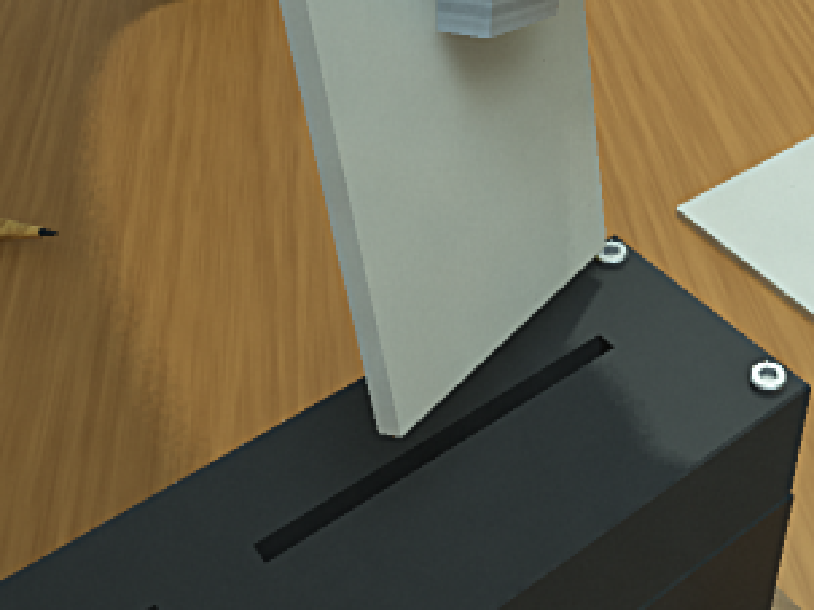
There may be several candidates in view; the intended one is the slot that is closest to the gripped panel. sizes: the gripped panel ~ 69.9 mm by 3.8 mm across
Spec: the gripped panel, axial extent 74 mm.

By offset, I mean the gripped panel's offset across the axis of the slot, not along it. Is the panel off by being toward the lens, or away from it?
Away from the lens, 8.3 mm.
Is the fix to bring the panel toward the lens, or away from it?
Toward the lens, 8.3 mm.
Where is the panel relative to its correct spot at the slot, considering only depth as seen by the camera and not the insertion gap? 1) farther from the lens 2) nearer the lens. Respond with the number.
1
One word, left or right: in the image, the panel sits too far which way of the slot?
right
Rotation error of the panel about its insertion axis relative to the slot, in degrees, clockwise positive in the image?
-27.5
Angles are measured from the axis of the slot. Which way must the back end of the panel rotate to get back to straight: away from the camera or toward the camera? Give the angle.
Toward the camera, 19.6°
